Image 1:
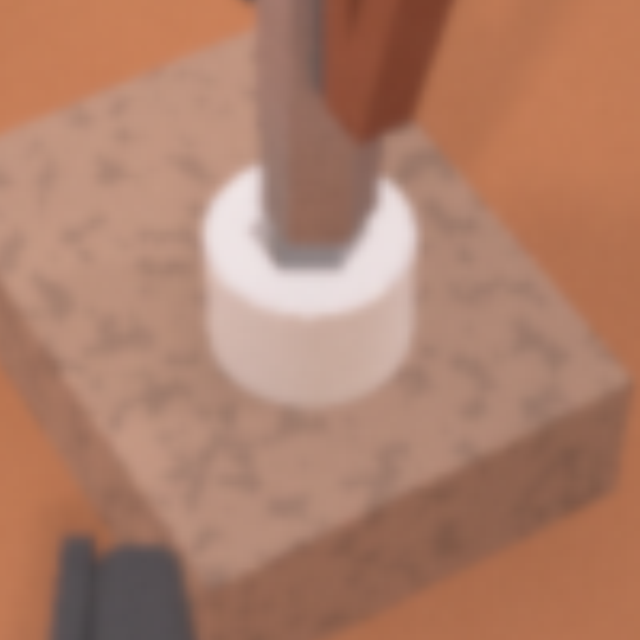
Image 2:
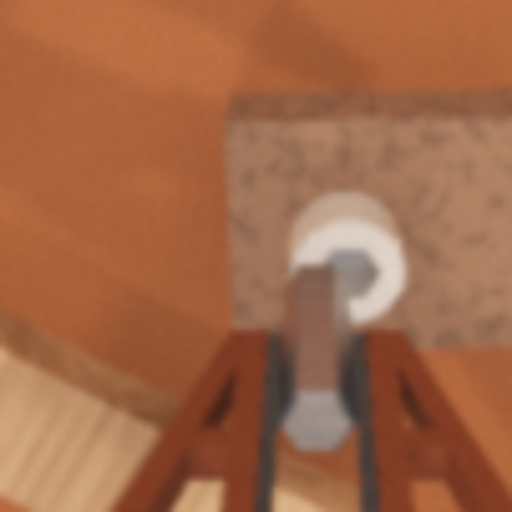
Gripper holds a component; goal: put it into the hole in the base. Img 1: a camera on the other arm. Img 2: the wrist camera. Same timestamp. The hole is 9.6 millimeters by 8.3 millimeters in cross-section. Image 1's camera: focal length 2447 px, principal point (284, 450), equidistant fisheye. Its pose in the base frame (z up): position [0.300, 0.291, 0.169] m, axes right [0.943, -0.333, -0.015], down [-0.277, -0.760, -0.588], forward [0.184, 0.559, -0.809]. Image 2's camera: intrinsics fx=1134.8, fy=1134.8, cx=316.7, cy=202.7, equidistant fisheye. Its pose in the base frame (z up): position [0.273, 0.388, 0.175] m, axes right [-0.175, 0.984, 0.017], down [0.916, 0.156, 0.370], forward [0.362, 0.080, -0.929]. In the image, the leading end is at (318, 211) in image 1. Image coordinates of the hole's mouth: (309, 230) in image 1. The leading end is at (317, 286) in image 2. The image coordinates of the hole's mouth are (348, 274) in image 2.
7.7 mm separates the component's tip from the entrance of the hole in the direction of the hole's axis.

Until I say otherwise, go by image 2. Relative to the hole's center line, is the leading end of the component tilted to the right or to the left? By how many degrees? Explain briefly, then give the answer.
Leading end at (317, 286)
30 mm back along its center line: (317, 405)
If it were straight, that would be at (321, 402)
The difference has a component of 4.7 px to the left
At about 8.86 px/mm, that's 4.7 / 8.86 = 0.5 mm
Its tail end leans asin(0.5 / 30) = 1° that way, so its leading end points to the right
Answer: right, 1°
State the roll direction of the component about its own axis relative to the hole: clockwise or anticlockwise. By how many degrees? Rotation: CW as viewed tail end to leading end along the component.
clockwise, 1°
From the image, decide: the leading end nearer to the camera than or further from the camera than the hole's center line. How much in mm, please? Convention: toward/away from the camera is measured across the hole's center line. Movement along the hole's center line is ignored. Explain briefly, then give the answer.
Image 2: leading end at (317, 286), hole at (348, 274)
Image 1: leading end at (318, 211), hole at (309, 230)
Let g be the gap along the axis, d the offset away from image 2's camera, and s the offset to the right in image 2
s ≈ -4.5 mm
In image 2 it looks 1.2 mm out along the axis: 0.43 g + 0.9 d + 0.03 s = 1.2
In image 1 it looks 1.3 mm out along the axis: 0.66 g + 0.41 d + 0.63 s = 1.3
Solving: g = 7.6 mm, d = -2.1 mm
Answer: nearer, 2.1 mm
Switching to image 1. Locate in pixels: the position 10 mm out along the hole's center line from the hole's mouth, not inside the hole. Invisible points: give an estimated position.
(308, 140)
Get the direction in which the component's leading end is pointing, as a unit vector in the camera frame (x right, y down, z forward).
[-0.01, 0.58, 0.81]
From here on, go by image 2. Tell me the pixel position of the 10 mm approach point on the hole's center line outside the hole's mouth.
(351, 305)
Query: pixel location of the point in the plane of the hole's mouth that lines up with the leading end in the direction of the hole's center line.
(316, 262)
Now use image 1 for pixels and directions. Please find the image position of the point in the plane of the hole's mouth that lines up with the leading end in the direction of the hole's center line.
(319, 279)
